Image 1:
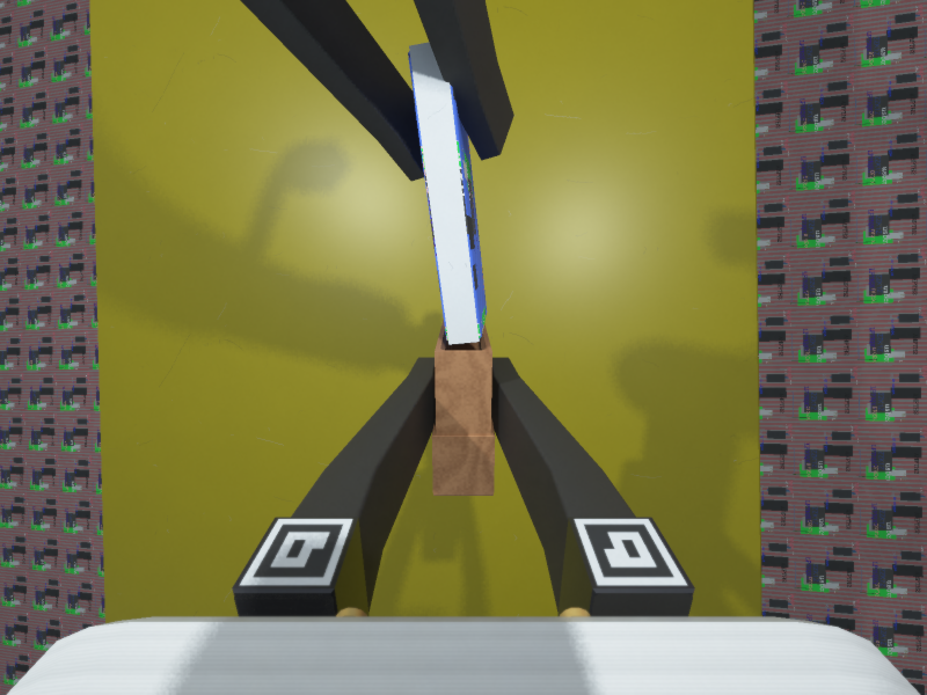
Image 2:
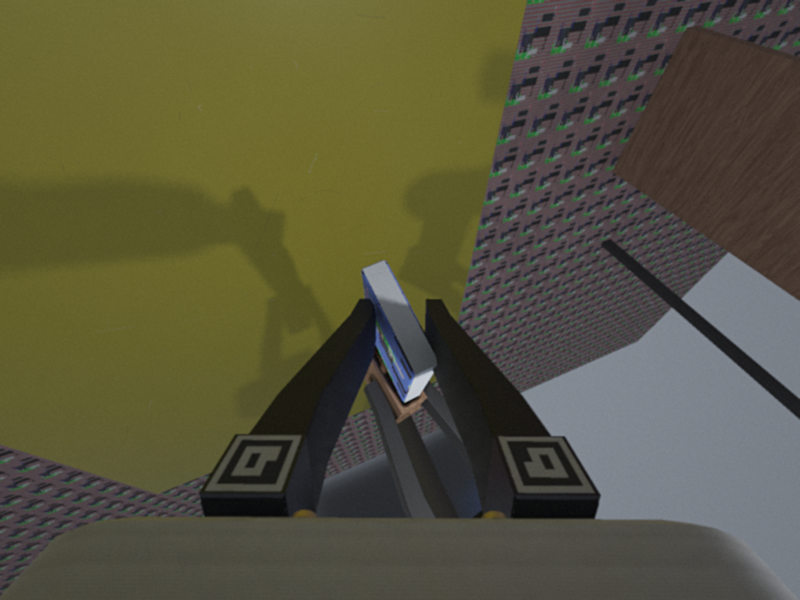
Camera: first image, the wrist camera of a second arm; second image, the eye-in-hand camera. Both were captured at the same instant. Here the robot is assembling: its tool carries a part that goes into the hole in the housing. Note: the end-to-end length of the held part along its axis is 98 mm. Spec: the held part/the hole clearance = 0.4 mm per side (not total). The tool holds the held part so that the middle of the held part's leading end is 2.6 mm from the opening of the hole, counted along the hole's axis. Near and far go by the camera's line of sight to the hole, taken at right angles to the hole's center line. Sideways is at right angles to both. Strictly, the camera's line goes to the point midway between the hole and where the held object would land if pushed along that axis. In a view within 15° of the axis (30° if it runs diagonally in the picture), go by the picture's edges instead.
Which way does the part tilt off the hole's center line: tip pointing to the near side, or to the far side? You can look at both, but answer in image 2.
far side

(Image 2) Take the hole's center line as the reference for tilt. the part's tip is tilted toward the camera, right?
no

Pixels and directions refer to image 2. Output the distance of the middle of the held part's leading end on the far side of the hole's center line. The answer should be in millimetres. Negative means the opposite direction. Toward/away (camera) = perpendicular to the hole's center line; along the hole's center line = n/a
2.8

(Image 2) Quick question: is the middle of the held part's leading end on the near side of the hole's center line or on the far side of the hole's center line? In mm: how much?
2.8 mm to the far side

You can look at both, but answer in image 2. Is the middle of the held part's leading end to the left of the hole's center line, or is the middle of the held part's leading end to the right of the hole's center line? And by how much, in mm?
1.0 mm right

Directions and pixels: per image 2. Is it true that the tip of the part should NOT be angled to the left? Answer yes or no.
no

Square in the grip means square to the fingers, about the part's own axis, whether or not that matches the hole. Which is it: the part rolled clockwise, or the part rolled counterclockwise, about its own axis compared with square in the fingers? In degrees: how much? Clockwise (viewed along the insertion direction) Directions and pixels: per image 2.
26° counterclockwise

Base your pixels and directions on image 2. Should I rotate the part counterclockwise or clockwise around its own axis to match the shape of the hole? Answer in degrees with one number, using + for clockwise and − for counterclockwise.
-5

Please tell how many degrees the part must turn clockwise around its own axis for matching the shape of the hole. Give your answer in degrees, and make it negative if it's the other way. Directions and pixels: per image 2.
-5
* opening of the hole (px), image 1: x=463, y=333
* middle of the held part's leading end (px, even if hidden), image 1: x=469, y=326
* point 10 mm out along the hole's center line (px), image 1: x=463, y=310
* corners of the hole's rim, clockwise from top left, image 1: x=449, y=321, x=477, y=321, x=482, y=349, x=444, y=349
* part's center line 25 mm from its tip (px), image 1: x=463, y=269
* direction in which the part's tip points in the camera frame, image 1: [0.12, 0.96, 0.25]
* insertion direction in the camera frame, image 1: [0.00, 0.97, 0.25]
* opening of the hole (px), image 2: x=390, y=365
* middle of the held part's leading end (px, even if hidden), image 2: x=393, y=361
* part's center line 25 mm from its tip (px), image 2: x=394, y=352
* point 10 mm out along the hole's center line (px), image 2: x=392, y=361
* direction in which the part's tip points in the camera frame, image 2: [-0.04, 0.39, 0.92]
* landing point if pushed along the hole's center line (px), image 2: x=393, y=362
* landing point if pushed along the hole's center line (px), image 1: x=469, y=332
